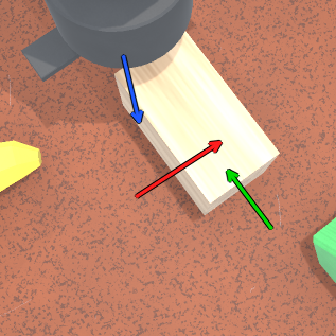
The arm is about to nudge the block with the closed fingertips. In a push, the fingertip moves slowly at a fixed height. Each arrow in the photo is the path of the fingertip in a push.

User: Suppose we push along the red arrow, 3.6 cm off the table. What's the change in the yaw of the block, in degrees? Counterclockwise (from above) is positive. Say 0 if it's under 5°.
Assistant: 40
